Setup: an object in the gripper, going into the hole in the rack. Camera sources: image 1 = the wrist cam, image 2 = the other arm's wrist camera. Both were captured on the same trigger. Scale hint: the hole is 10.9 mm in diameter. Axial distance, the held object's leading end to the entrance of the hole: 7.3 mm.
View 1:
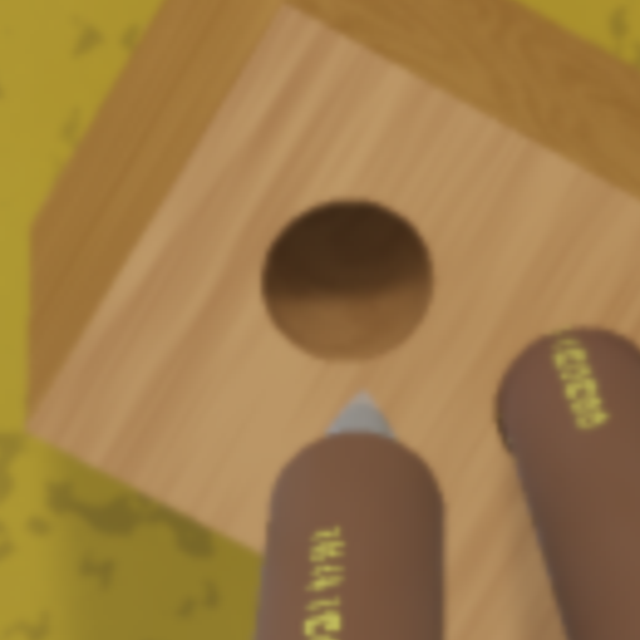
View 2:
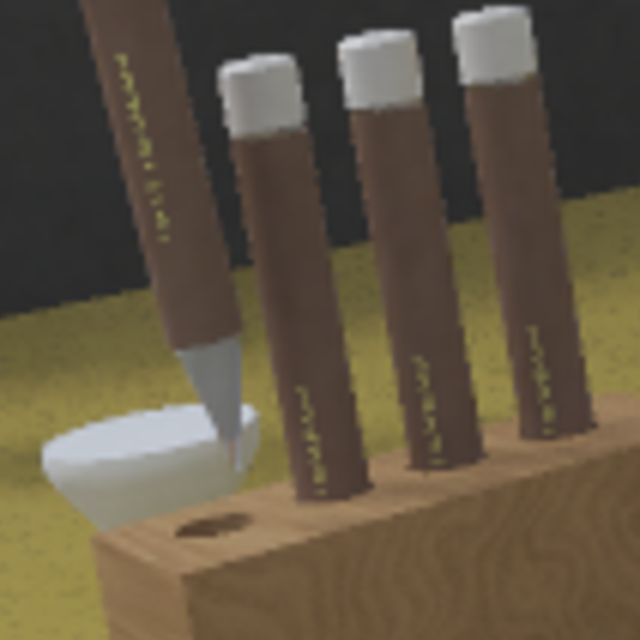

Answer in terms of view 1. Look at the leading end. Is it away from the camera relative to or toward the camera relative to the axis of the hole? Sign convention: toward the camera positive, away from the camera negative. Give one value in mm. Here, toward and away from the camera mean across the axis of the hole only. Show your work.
View 1: leading end at [362, 399], hole at [347, 281]
View 2: leading end at [239, 470], hole at [215, 526]
Let g be the gap along the axis, d the offset away from view 1's camera, and s the offset to the right in view 1
s ≈ -0.6 mm
In view 1 it looks 7.3 mm out along the axis: 0.34 g + 0.94 d = 7.3
In view 2 it looks 6.4 mm out along the axis: 0.97 g - 0.11 d + 0.21 s = 6.4
Solving: g = 7.3 mm, d = 5.1 mm
Final answer: -5.1
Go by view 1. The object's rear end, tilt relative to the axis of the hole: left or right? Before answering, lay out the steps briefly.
Leading end at [362, 399]
30 mm back along its center line: [352, 598]
If it were straight, that would be at [403, 597]
The difference has a component of 50.6 px left
At about 18.54 px/mm, that's 50.6 / 18.54 = 2.7 mm
Its rear end leans asin(2.7 / 30) = 5° that way, so its leading end points right
Final answer: left
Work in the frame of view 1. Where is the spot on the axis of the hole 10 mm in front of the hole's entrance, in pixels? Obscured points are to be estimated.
[359, 335]
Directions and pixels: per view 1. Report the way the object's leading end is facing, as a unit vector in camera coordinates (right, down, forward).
[0.03, -0.31, 0.95]
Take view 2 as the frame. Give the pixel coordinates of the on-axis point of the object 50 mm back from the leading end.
[145, 90]
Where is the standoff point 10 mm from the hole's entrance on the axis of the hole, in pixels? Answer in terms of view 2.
[201, 451]
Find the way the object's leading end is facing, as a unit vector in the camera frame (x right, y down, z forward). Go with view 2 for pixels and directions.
[0.24, 0.94, 0.22]
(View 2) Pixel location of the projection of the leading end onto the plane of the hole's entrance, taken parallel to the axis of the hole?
[249, 525]
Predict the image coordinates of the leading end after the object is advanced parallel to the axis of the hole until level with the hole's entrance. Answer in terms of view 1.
[354, 358]
